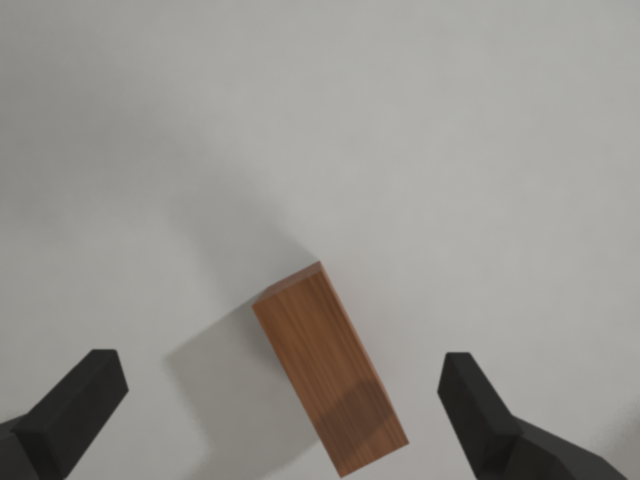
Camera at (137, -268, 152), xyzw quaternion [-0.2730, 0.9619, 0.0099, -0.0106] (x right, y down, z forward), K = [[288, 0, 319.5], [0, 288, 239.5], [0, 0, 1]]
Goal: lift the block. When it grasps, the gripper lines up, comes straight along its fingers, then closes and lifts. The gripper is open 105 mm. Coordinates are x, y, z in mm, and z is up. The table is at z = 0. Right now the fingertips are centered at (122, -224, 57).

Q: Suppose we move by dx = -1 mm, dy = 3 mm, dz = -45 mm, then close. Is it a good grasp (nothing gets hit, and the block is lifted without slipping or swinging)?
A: Yes

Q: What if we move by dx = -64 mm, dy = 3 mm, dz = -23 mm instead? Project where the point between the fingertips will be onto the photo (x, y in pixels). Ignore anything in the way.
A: (417, 430)

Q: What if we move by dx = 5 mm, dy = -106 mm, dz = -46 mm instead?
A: (399, 138)

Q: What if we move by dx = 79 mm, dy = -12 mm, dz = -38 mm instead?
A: (159, 221)

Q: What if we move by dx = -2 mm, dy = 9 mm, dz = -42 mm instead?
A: (287, 348)

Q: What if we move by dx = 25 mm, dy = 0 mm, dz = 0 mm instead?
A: (219, 333)
